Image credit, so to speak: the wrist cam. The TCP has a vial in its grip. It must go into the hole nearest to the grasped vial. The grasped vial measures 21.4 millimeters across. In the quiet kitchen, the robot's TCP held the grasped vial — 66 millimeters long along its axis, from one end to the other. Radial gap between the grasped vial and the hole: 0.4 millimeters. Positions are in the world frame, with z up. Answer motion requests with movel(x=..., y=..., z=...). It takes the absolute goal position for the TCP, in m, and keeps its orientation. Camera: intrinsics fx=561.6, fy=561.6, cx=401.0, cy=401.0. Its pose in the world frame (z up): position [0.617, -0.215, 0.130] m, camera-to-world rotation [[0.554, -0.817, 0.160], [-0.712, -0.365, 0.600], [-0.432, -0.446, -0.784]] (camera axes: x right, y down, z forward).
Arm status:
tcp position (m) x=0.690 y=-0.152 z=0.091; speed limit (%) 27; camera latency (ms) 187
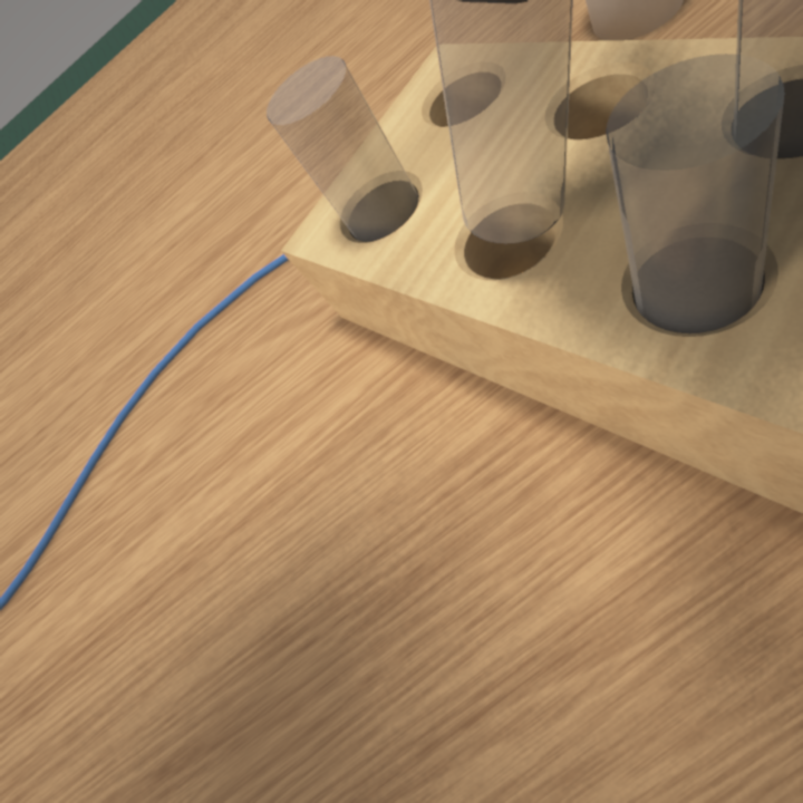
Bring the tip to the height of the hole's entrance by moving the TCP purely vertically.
movel(x=0.690, y=-0.152, z=0.082)
